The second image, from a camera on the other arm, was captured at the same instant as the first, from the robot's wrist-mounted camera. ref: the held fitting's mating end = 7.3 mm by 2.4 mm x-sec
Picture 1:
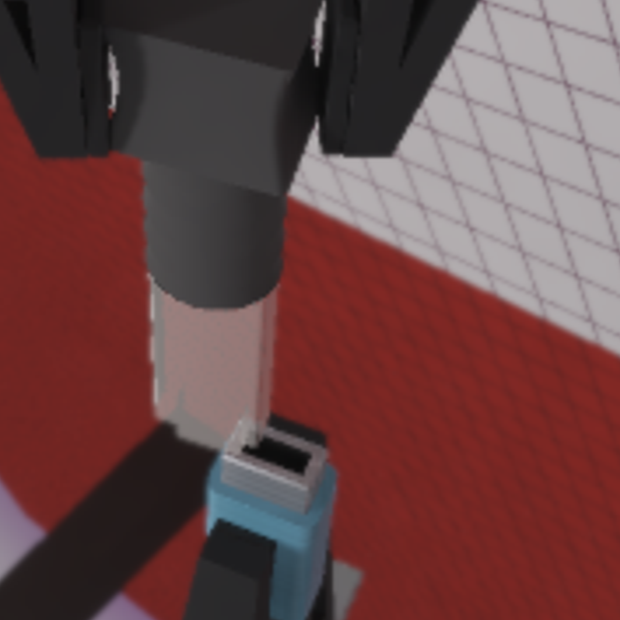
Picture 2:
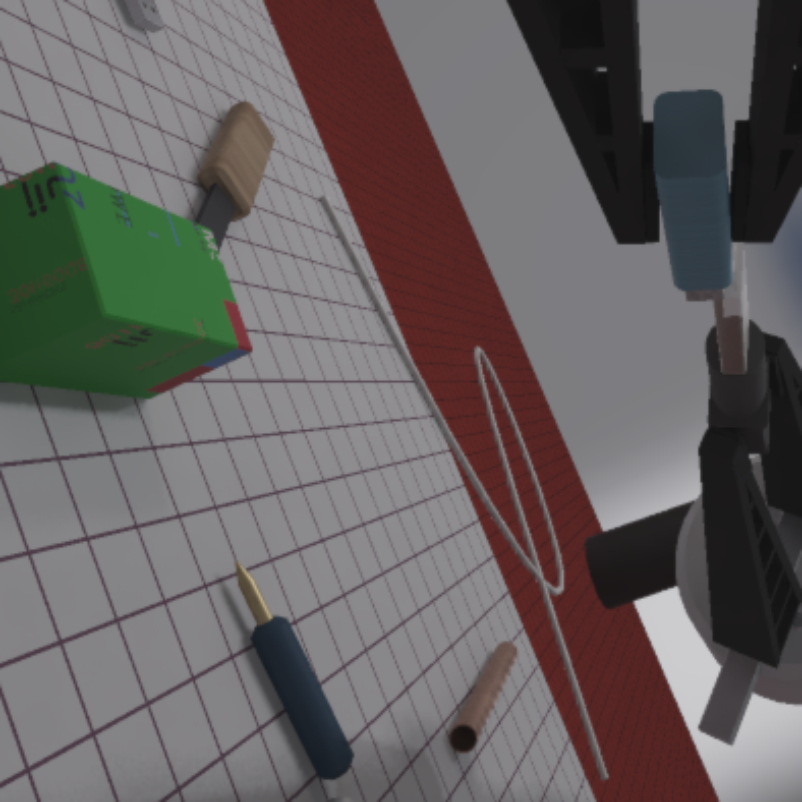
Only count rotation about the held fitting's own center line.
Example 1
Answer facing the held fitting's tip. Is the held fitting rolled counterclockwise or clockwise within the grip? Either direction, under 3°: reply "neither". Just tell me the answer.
Counterclockwise
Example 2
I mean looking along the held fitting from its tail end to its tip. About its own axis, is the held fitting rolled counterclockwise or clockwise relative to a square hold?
Clockwise
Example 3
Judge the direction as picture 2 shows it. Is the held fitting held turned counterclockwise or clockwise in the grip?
Counterclockwise
